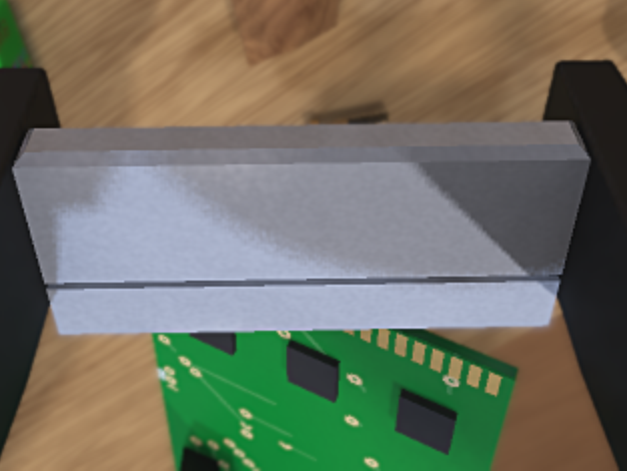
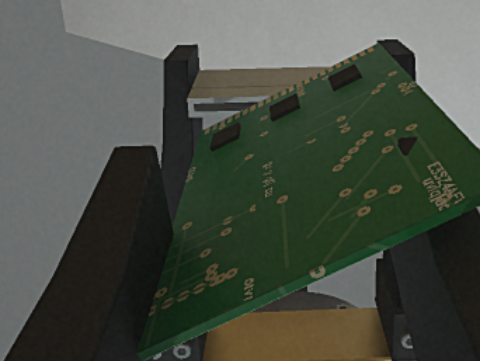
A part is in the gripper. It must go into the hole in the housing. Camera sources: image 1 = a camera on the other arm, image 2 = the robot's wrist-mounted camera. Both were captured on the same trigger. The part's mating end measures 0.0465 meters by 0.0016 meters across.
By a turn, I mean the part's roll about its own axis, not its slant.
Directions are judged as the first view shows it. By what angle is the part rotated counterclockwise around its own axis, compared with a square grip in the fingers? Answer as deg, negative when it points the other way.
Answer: -26
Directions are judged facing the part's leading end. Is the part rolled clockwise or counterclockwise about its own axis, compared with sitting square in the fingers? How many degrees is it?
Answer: 26 degrees clockwise
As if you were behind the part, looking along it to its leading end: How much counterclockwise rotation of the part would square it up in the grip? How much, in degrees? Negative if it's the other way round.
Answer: -26
